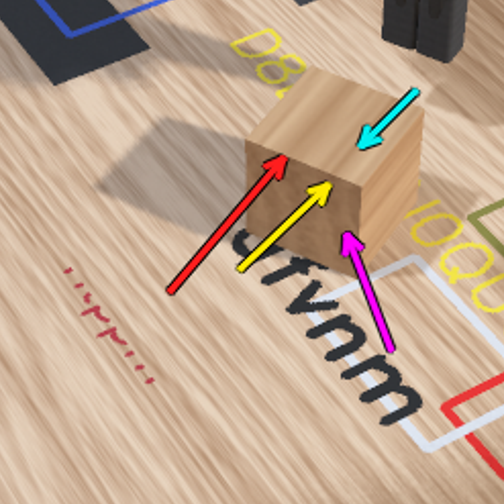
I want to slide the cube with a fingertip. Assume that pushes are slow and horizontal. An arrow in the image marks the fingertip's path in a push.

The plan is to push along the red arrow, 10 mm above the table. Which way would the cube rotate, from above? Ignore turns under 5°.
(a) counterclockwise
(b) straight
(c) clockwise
c
